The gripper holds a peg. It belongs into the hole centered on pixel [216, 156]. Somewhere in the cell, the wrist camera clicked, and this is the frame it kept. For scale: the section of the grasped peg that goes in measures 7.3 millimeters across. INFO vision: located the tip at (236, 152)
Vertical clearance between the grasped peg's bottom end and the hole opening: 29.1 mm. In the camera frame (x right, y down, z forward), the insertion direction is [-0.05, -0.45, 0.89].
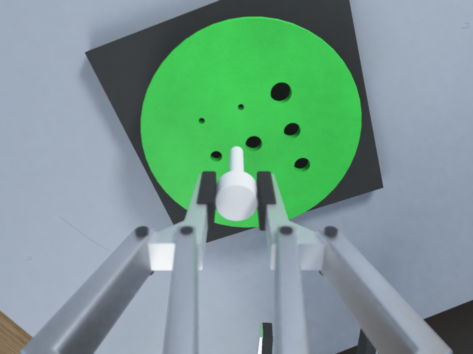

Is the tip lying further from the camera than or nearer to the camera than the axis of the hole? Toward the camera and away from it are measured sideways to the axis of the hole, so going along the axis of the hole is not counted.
Nearer
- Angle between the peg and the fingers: 0 degrees
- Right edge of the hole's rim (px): (222, 156)
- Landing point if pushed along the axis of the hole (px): (234, 134)
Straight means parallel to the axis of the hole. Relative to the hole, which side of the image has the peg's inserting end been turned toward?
Right
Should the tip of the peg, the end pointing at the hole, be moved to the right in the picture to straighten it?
No
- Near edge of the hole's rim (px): (215, 151)
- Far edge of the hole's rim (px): (216, 161)
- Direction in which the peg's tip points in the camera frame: [0.00, -0.46, 0.89]
